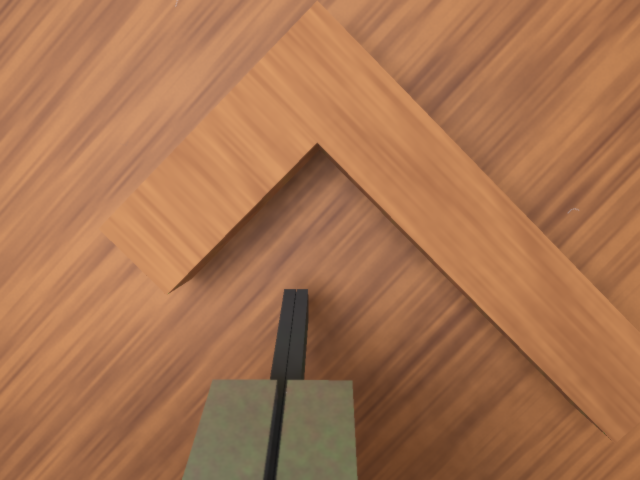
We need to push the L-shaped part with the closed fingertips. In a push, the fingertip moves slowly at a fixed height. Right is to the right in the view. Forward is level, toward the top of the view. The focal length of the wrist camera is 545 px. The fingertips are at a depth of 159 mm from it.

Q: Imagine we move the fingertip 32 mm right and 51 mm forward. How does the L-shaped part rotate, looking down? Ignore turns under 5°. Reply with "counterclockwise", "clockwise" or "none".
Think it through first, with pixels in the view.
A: The push goes from [296, 302] to [410, 123].
In the view, it goes mostly up.
The center of mass is at [388, 214].
The push's line passes left of the center of mass.
Pushing up, left of the center of mass, turns it clockwise.
Answer: clockwise
